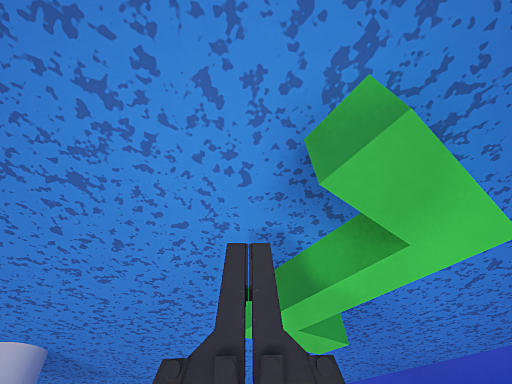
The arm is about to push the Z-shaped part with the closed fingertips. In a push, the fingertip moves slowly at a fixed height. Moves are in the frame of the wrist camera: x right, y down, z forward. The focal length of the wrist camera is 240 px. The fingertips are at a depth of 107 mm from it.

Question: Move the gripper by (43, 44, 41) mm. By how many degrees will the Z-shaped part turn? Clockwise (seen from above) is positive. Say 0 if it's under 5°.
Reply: -15

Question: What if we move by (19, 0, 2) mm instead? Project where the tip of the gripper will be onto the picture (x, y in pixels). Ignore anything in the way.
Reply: (290, 251)

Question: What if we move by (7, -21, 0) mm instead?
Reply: (264, 206)
